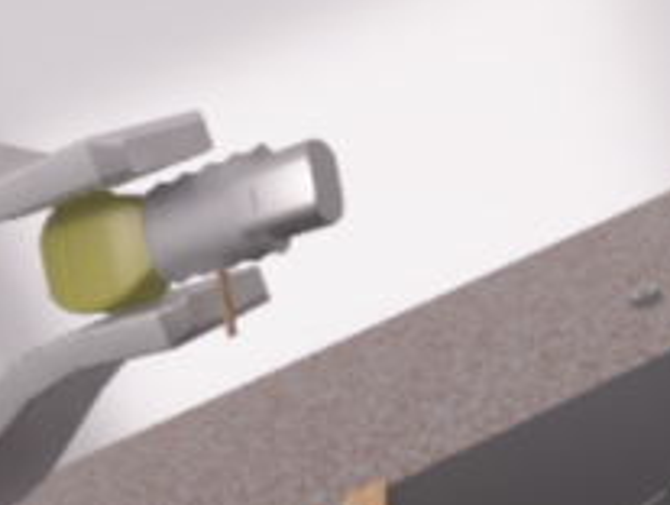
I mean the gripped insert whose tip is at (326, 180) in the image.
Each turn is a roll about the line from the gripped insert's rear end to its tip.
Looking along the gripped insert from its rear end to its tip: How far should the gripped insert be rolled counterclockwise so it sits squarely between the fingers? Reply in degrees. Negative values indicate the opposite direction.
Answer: -16

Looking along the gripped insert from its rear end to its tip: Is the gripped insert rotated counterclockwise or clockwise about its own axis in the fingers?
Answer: Counterclockwise

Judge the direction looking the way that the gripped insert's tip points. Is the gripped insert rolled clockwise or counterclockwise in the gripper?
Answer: Counterclockwise

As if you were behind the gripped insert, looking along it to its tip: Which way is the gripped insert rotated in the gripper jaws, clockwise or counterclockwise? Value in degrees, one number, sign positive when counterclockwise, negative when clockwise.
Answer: 16
